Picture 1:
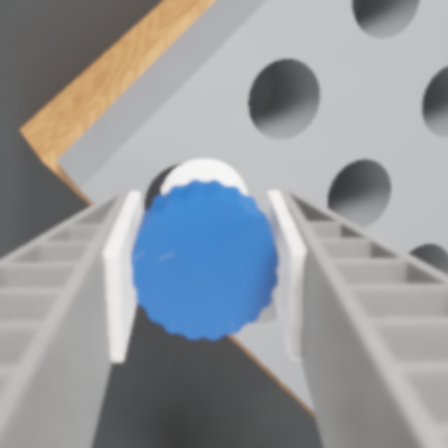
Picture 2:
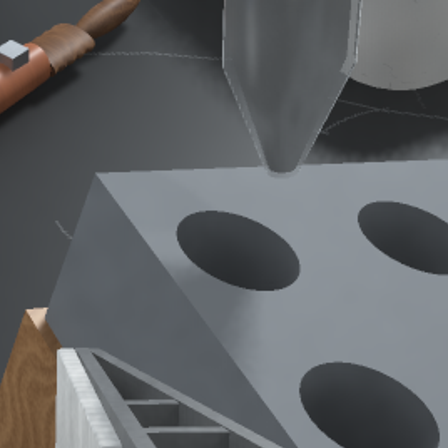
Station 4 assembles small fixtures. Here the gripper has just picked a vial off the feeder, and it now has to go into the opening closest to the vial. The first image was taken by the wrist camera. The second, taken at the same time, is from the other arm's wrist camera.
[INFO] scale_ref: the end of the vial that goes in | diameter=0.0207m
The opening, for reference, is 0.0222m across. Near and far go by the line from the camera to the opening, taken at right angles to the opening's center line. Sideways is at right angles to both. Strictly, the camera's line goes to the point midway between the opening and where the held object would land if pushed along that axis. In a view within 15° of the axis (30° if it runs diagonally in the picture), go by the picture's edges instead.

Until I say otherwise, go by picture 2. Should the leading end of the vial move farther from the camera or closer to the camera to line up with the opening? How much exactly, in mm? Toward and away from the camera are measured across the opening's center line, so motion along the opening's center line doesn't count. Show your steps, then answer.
Picture 2: leading end at (281,172), opening at (238,249)
Picture 1: leading end at (203,186), opening at (182,202)
Let g be the gap along the axis, d the offset away from picture 2's camera, and s the offset to the right in picture 2
s ≈ 1.0 mm
In picture 2 it looks 14.5 mm out along the axis: 0.86 g + 0.51 d = 14.5
In picture 1 it looks 1.5 mm out along the axis: 0.43 g - 0.57 d + 0.7 s = 1.5
Solving: g = 12.2 mm, d = 7.8 mm
Answer: 7.8 mm closer

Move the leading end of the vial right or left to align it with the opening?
Left

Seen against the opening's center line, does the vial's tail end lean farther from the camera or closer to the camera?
Farther

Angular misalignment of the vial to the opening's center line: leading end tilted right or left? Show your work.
Leading end at (281,172)
20 mm back along its center line: (288,53)
If it were straight, that would be at (333,64)
The difference has a component of 45.3 px left
At about 6.38 px/mm, that's 45.3 / 6.38 = 7.1 mm
Its tail end leans asin(7.1 / 20) = 21° that way, so its leading end points right
Answer: Right
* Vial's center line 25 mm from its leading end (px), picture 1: (203,209)
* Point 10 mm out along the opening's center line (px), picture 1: (195,213)
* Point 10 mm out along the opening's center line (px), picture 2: (261,201)
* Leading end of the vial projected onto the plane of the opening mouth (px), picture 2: (253,230)
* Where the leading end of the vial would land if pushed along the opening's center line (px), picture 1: (187,175)

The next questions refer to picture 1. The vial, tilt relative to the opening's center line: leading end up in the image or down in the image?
Down

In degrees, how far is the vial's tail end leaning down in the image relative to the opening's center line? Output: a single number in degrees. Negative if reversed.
-3

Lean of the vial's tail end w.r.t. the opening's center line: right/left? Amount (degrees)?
21° left

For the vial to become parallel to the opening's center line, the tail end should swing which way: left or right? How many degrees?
21° right
